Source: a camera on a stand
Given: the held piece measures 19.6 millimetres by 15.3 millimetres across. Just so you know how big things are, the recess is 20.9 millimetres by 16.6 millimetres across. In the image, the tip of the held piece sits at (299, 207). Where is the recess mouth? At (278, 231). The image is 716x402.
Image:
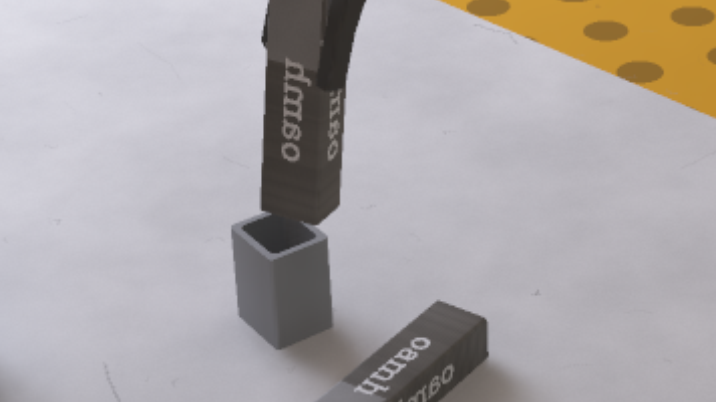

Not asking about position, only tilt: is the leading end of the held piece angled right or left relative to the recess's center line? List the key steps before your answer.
Leading end at (299, 207)
50 mm back along its center line: (307, 53)
If it were straight, that would be at (289, 58)
The difference has a component of 18.7 px right
At about 3.49 px/mm, that's 18.7 / 3.49 = 5.4 mm
Its tail end leans asin(5.4 / 50) = 6° that way, so its leading end points left
Final answer: Left

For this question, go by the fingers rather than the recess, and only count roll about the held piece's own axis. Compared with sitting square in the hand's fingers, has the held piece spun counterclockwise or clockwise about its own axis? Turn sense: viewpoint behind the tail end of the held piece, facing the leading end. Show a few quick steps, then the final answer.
Across its leading end, its midline runs from (271, 199) to (329, 215)
Square in the fingers, that would run from (282, 193) to (317, 221)
So it's rolled about 30° counterclockwise
Final answer: Counterclockwise

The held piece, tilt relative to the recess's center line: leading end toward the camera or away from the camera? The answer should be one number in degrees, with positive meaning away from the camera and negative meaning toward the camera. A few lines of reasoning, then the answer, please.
Leading end at (299, 207)
50 mm back along its center line: (307, 53)
If it were straight, that would be at (289, 58)
The difference has a component of 3.7 px away from the camera
At about 1.58 px/mm, that's 3.7 / 1.58 = 2.3 mm
Its tail end leans asin(2.3 / 50) = 3° that way, so its leading end points toward the camera
Final answer: -3

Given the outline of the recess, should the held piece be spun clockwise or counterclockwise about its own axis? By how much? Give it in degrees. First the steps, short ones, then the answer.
Across its leading end, its midline runs from (271, 199) to (329, 215)
Matched to the recess, that would run from (282, 193) to (317, 221)
So it's rolled about 30° counterclockwise
Final answer: 30° clockwise

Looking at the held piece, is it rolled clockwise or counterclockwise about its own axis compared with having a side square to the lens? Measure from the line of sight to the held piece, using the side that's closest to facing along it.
Clockwise

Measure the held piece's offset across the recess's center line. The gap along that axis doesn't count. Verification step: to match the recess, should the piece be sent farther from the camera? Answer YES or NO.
YES

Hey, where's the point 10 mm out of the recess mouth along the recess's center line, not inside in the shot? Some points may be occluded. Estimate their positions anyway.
(276, 204)

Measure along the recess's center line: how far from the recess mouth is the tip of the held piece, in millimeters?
26.4 mm
